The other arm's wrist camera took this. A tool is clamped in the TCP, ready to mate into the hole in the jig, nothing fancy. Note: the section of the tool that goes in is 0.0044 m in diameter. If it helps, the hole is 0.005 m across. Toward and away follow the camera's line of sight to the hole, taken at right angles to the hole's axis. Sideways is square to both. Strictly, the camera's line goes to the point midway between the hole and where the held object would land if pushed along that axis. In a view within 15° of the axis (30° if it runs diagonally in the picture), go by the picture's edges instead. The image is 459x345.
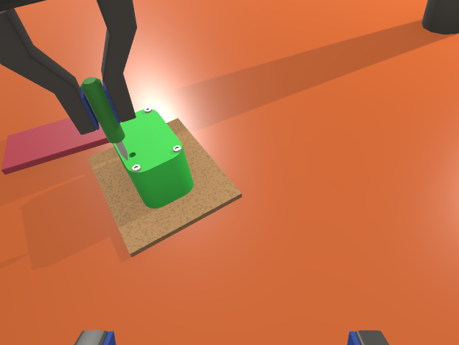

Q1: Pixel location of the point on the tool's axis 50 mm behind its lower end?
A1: (97, 98)
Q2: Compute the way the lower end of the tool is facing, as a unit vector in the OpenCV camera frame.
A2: [0.12, 0.67, 0.73]
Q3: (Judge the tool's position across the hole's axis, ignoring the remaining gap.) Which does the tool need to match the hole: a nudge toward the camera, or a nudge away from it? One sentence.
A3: It needs a nudge away from the camera.
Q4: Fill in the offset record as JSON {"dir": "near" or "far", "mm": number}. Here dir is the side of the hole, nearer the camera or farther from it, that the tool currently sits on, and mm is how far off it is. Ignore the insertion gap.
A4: {"dir": "near", "mm": 3.4}
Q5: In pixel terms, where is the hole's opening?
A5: (132, 154)
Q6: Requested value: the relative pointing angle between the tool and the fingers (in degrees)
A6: 5 degrees
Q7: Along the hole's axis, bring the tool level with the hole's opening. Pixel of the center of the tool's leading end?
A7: (127, 160)
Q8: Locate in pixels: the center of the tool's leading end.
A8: (127, 160)
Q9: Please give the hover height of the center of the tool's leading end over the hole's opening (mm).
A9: 0.2 mm
